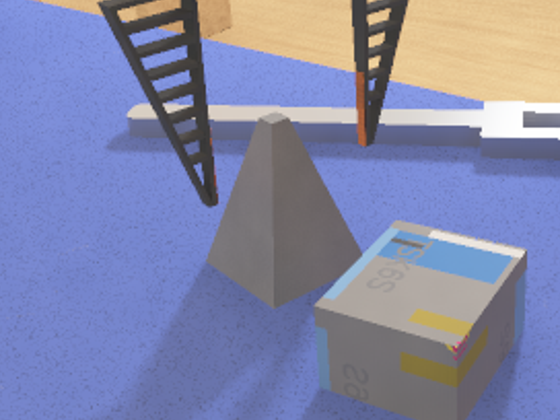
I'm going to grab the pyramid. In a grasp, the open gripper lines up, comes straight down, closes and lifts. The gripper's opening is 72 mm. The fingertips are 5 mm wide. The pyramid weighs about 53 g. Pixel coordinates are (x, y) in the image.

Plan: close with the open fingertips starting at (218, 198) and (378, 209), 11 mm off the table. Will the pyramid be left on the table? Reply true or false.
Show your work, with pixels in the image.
Way in: clear.
The fingers overlap it by 2 mm from their tips.
They meet a corner or a slope.
That's too steep for friction to hold.
Answer: true
